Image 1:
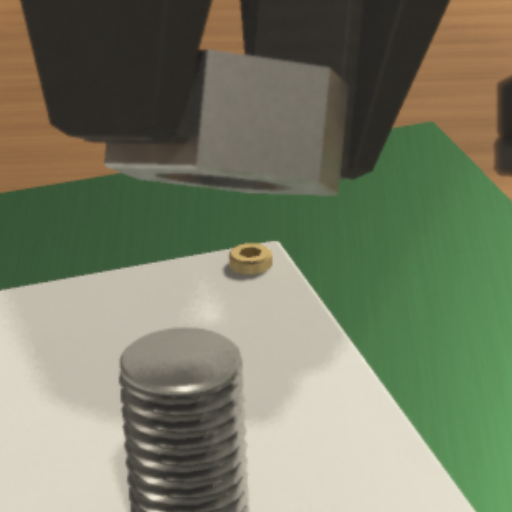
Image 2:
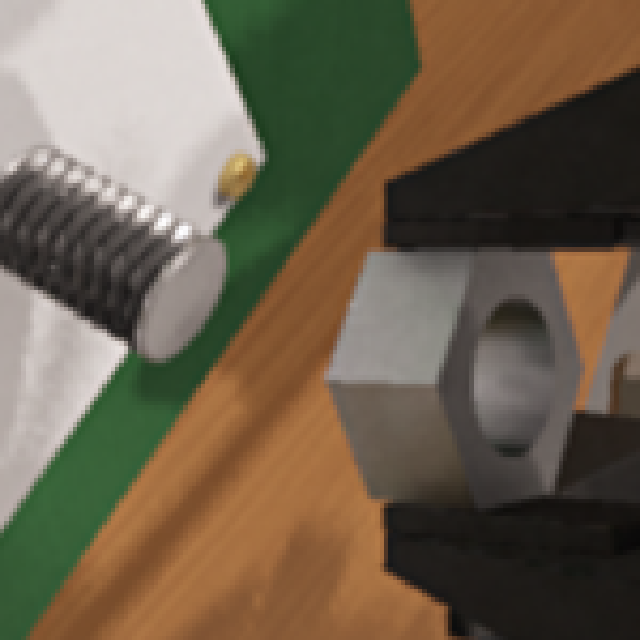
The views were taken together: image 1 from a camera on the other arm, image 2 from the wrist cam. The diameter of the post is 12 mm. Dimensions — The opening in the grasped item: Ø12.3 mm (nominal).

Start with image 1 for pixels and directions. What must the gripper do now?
Swing the grasped item's rear end 9 deg to the left and 30 deg toward the viewer, pivoting on its leading end. Shift the grasped item 4.9 mm to the left and 0.8 mm away from the viewer. Then guide it straight on.
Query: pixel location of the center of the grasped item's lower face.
(223, 181)
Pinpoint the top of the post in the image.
(180, 356)
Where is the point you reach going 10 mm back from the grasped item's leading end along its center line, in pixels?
(234, 71)
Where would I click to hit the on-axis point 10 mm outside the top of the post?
(174, 263)
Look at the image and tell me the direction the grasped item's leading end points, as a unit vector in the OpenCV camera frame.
[-0.09, 1.00, -0.02]
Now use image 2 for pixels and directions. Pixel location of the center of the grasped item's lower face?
(407, 372)
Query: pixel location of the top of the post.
(186, 302)
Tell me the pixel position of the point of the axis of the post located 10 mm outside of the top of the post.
(285, 359)
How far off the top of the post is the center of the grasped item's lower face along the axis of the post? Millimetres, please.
18.5 mm
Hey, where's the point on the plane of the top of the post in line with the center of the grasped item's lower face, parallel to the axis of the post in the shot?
(222, 268)
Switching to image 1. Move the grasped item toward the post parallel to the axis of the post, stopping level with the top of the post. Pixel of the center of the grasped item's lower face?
(232, 357)
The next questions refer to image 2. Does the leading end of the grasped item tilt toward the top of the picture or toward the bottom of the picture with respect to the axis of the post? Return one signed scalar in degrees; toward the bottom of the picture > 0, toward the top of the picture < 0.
+22
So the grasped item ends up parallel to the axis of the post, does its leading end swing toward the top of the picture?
yes
